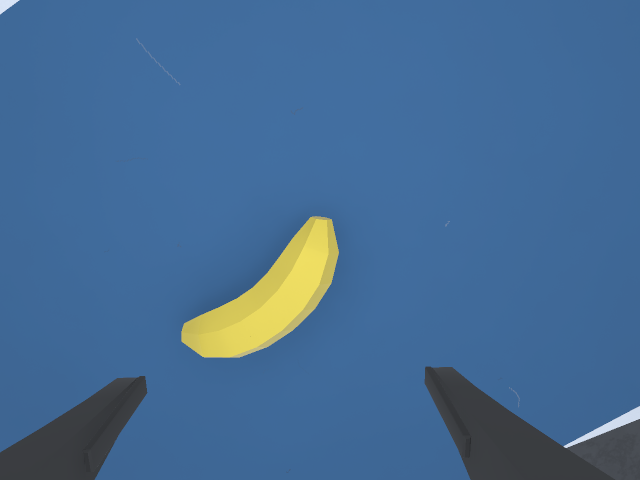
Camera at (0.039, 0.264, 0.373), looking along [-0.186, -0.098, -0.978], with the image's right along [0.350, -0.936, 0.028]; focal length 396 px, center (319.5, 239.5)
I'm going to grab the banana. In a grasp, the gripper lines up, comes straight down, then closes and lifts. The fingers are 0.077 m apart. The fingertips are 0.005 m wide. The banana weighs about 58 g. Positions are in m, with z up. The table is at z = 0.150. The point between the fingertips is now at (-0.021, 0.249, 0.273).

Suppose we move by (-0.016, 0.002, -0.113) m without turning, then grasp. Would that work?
Yes
